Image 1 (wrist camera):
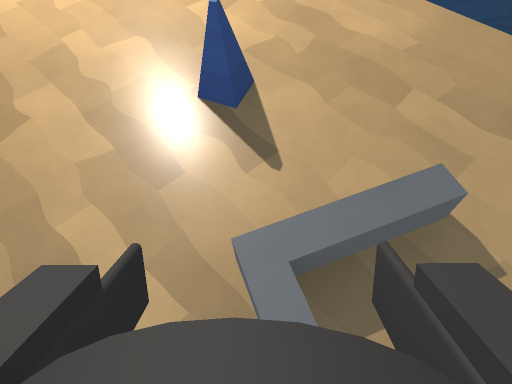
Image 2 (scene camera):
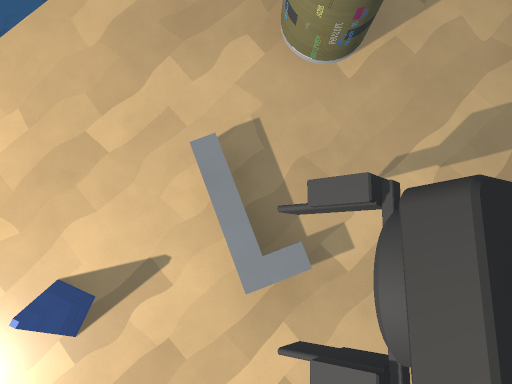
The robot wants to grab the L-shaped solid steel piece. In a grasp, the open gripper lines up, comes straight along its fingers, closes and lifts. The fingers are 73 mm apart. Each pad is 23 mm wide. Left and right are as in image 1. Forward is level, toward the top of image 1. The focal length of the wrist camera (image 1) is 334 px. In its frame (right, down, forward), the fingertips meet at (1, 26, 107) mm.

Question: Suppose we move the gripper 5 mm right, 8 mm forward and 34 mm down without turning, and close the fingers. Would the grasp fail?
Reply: No.
